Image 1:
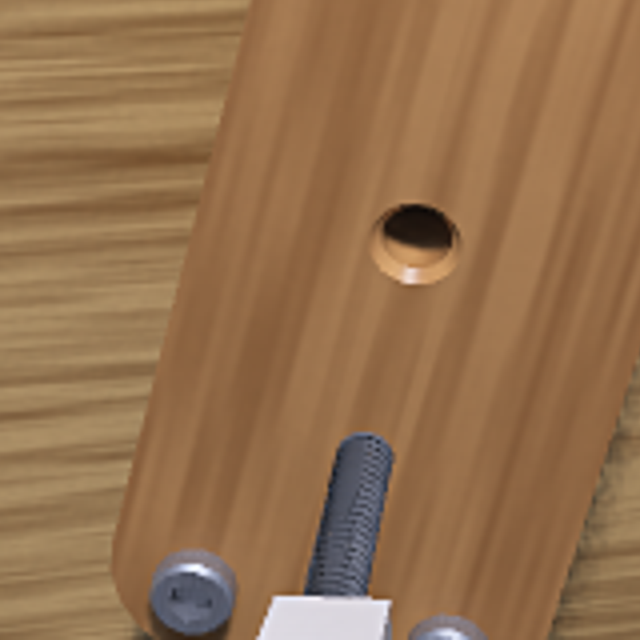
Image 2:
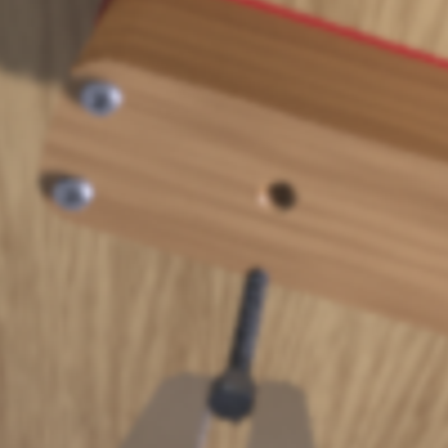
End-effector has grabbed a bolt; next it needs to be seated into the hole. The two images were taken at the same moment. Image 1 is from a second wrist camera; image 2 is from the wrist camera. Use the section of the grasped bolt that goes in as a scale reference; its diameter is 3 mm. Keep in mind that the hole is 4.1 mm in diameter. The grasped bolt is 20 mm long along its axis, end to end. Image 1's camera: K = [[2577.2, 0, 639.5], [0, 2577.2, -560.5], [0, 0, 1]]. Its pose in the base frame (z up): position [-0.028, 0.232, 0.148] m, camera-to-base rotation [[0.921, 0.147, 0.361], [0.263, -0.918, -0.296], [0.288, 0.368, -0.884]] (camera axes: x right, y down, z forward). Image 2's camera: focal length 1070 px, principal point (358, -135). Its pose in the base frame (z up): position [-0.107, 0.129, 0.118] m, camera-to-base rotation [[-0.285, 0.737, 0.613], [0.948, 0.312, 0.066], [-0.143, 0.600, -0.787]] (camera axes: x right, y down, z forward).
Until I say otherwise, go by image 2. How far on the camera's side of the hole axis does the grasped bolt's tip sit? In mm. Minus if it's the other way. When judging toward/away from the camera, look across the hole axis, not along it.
0.2
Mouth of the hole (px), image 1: (415, 244)
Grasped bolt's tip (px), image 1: (365, 453)
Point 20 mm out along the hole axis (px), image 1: (362, 481)
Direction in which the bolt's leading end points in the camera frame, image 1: [0.05, -0.31, 0.95]
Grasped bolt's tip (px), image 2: (257, 276)
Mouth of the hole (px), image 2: (278, 196)
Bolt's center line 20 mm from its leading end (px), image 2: (231, 405)
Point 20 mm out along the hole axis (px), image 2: (260, 296)
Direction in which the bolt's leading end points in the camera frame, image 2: [0.05, -0.31, 0.95]
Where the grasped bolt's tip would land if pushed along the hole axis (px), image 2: (272, 193)
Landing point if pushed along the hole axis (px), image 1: (409, 255)
